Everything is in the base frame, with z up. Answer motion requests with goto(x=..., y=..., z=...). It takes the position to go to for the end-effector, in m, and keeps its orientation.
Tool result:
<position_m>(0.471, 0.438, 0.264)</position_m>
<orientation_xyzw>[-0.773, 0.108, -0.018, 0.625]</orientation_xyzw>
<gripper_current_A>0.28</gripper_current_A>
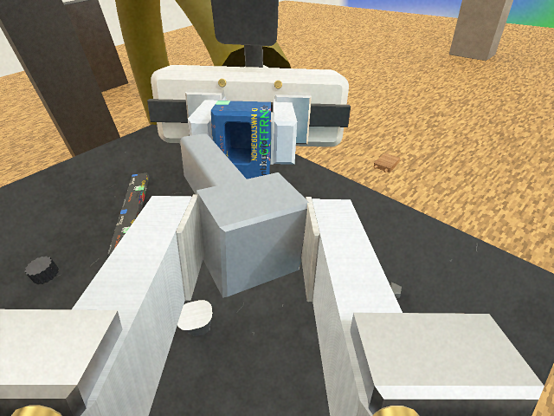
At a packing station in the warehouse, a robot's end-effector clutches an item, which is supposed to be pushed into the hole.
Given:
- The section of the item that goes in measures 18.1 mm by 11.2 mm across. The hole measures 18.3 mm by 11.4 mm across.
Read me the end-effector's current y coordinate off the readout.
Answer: 0.438 m
